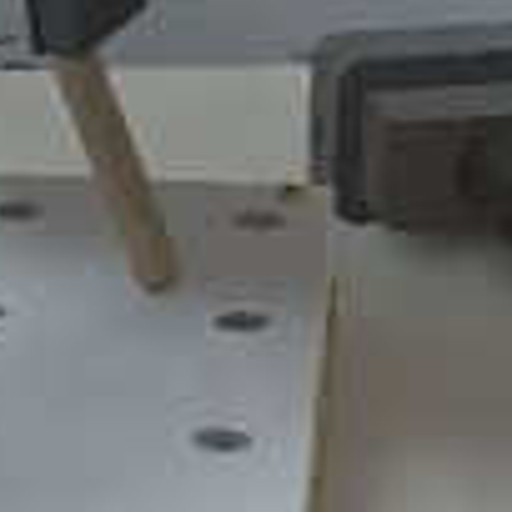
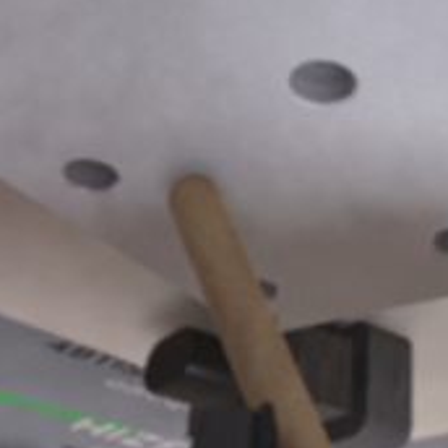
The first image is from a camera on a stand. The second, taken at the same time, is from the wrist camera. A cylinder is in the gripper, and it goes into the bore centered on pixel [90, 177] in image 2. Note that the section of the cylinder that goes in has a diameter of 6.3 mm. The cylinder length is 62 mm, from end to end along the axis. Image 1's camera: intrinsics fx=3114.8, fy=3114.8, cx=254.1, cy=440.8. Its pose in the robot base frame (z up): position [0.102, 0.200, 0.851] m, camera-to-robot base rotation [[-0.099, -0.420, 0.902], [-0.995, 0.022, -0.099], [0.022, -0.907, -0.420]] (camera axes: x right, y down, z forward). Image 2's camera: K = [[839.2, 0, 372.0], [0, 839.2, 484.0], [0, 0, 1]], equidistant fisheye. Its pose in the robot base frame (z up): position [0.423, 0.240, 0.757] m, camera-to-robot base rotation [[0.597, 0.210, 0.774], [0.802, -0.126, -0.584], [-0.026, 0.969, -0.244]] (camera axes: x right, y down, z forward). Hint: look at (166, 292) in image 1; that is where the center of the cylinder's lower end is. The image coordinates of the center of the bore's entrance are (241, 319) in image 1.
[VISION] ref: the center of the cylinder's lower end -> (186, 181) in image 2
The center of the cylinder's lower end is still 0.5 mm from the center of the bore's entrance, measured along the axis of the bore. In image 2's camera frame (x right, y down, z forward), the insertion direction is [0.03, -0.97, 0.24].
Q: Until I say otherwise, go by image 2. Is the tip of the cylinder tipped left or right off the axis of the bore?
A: left

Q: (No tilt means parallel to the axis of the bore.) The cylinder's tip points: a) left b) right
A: a

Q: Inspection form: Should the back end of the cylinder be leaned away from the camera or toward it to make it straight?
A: The back end should be leaned 11° away from the camera.
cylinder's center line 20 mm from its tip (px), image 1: (110, 149)
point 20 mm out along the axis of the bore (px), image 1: (245, 171)
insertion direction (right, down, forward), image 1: [-0.02, 0.91, 0.42]
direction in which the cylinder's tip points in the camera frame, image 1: [0.36, 0.91, 0.21]
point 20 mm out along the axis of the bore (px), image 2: (62, 322)
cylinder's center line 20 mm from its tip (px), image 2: (240, 312)
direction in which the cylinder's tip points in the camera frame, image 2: [-0.40, -0.88, 0.25]
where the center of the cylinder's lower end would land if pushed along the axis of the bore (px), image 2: (187, 178)
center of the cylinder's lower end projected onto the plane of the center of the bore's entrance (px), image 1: (166, 296)

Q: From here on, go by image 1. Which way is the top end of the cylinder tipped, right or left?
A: It's tipped left.

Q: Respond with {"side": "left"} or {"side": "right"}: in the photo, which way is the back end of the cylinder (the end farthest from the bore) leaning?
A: {"side": "left"}
